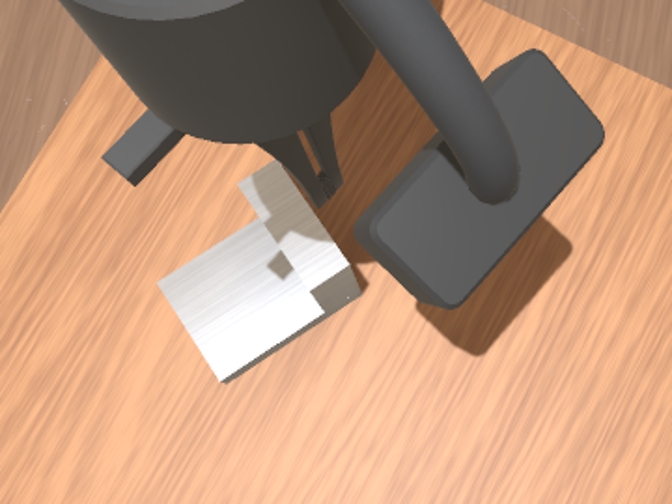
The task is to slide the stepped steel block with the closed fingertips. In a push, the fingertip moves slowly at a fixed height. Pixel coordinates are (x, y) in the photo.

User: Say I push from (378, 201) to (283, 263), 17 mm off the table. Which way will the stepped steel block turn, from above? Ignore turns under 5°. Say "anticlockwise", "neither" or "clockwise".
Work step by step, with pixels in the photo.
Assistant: In the photo, it goes mostly left.
The center of mass is at (279, 265).
The push's line passes through the center of mass.
Pushing left, through the center of mass, slides it with almost no turn.
Answer: neither
